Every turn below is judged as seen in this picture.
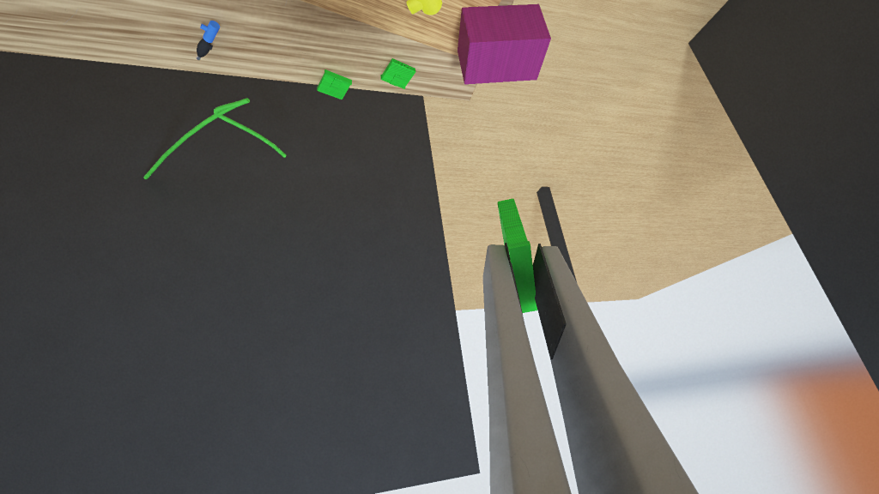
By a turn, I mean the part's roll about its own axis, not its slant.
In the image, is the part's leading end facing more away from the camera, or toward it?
Away
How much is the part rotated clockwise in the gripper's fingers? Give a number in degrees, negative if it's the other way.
-15
